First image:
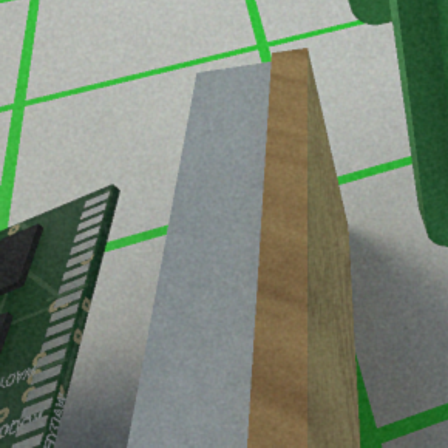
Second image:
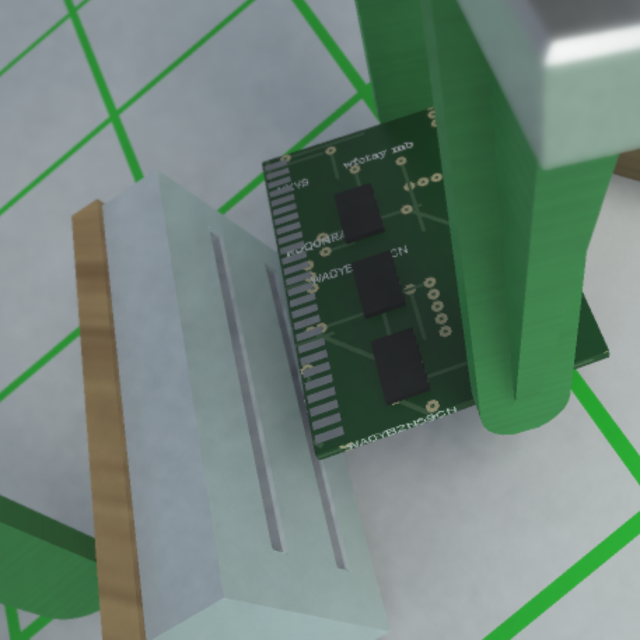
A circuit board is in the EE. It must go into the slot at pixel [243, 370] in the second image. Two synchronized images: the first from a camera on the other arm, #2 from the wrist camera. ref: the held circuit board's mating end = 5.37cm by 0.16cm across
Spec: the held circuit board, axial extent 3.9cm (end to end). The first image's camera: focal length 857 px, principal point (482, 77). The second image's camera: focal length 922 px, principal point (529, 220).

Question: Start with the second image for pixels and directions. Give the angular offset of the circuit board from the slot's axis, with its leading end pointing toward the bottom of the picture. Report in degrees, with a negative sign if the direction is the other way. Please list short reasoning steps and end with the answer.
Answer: Leading end at (286, 292)
20 mm back along its center line: (420, 247)
If it were straight, that would be at (402, 219)
The difference has a component of 33.0 px toward the bottom of the picture
At about 7.07 px/mm, that's 33.0 / 7.07 = 4.7 mm
Its back end leans asin(4.7 / 20) = 14° that way, so its leading end points toward the top of the picture
Answer: -14

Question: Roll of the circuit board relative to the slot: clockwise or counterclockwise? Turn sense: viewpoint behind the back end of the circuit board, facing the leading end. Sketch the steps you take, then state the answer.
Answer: Across its leading end, its midline runs from (263, 168) to (315, 453)
Matched to the slot, that would run from (260, 163) to (318, 457)
So it's rolled about 3° clockwise
Answer: clockwise

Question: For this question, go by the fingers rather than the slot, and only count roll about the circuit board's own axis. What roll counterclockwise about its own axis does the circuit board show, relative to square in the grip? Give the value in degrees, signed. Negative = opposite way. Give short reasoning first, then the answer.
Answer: Across its leading end, its midline runs from (263, 168) to (315, 453)
Square in the fingers, that would run from (265, 173) to (313, 449)
So it's rolled about 2° counterclockwise
Answer: 2

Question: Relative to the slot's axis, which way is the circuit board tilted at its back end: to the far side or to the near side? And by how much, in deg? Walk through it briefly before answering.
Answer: If it were straight, the circuit board would be seen about 68° from end-on
It's seen about 80° from end-on
Its back end leans 80 - 68 = 12° to the far side, so its leading end points to the near side
Answer: far side, 12°
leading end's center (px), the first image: (71, 362)
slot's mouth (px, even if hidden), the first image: (192, 327)
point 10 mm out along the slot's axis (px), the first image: (105, 343)
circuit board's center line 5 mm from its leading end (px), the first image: (32, 377)
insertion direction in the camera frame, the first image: [0.98, -0.15, 0.09]
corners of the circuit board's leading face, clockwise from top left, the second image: (261, 165), (265, 172), (317, 455), (313, 450)
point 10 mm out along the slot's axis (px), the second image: (300, 335)
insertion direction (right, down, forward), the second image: [-0.84, 0.52, 0.13]
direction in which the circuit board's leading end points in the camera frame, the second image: [-0.94, 0.32, -0.10]
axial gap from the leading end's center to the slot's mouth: 11.5 mm
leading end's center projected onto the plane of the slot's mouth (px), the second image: (221, 333)
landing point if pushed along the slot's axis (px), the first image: (178, 343)
